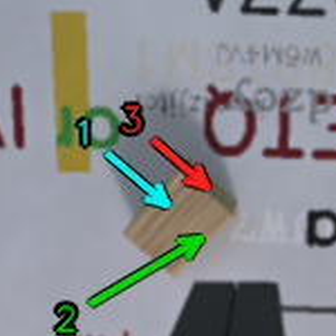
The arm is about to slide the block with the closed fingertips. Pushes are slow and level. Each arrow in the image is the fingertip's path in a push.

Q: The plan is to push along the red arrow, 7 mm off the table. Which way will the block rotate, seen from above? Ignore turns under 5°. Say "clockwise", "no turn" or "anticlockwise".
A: clockwise
